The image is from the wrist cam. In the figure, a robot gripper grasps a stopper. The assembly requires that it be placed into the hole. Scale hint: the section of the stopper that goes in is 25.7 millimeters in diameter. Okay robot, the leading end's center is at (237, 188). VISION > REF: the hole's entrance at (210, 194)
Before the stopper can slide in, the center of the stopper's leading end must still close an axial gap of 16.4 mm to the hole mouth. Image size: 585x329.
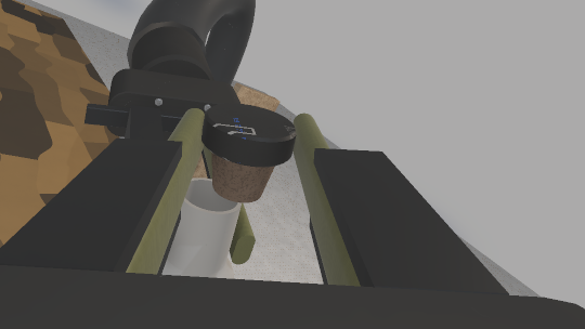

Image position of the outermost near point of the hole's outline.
(205, 209)
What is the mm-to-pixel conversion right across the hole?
2.2
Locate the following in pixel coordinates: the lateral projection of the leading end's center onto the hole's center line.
(218, 161)
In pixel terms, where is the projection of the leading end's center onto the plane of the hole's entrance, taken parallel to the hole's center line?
(227, 224)
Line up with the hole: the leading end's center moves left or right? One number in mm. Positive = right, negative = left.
-10.5
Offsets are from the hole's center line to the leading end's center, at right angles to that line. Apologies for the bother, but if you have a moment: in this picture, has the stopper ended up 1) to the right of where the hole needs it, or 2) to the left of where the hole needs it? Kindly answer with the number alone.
1
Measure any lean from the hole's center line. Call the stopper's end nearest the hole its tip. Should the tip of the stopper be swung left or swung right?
It should be swung left.
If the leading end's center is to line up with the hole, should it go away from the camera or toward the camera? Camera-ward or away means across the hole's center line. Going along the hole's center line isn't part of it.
Away
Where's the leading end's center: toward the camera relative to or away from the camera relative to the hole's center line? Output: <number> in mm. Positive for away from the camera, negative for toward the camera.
-19.6
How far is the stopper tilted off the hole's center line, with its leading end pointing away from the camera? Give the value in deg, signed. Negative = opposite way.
+2
